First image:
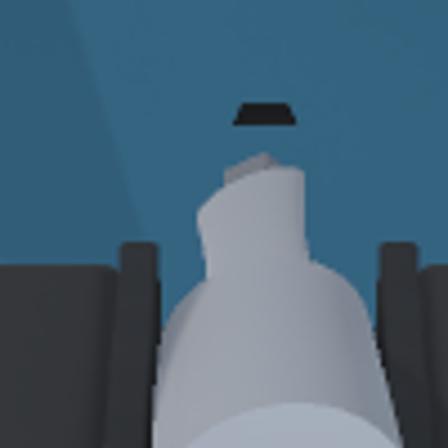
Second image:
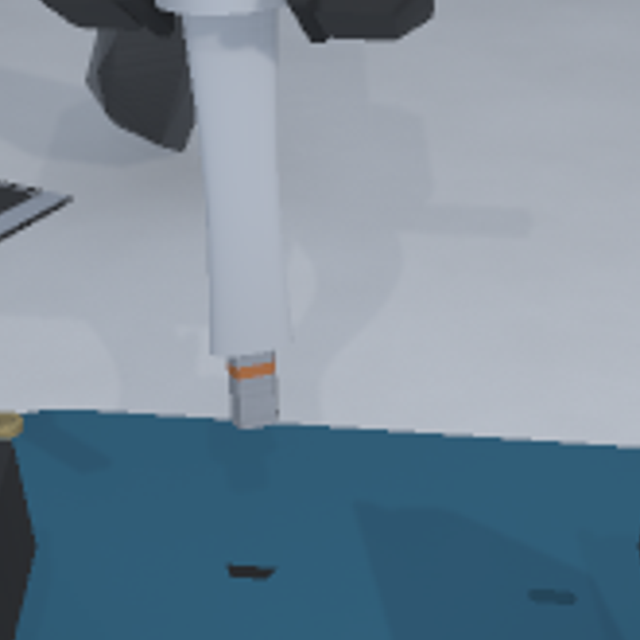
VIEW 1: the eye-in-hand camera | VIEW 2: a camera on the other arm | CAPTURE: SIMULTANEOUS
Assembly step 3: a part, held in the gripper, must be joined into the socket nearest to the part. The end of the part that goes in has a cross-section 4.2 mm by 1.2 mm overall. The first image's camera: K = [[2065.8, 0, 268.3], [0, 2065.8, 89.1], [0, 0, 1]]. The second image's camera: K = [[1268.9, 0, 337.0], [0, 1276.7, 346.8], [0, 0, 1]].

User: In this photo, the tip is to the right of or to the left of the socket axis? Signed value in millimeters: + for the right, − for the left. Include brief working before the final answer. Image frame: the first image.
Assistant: Tip at [248, 169], socket at [264, 114]
Gap along the axis ≈ 16.6 mm
Pushed straight in, it lands at [248, 115]
Its miss has a component of 16.0 px to the left
Scale that way ≈ 13.46 px/mm
Offset = 16.0 / 13.46 = 1.2 mm
Answer: -1.2
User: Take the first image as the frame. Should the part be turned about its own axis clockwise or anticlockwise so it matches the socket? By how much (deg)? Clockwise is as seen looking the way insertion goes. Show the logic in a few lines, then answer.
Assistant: Across its tip, its midline runs from [220, 181] to [275, 156]
Matched to the socket, that would run from [217, 169] to [278, 168]
So it's rolled about 25° anticlockwise
Answer: 25° clockwise
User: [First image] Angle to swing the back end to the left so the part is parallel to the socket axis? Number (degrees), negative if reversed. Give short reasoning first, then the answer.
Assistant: Tip at [248, 169]
30 mm back along its center line: [260, 306]
If it were straight, that would be at [245, 307]
The difference has a component of 14.9 px to the right
At about 19.15 px/mm, that's 14.9 / 19.15 = 0.8 mm
Its back end leans asin(0.8 / 30) = 2° that way, so its tip points to the left
Answer: +2
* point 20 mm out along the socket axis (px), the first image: [266, 181]
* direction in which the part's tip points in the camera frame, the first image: [-0.03, -0.20, 0.98]
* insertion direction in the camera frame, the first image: [-0.01, -0.20, 0.98]
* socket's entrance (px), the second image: [250, 572]
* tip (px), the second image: [257, 423]
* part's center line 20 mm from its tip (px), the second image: [243, 211]
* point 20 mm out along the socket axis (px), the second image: [242, 389]
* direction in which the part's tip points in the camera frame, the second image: [0.03, 0.87, 0.49]
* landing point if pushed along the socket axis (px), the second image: [262, 572]
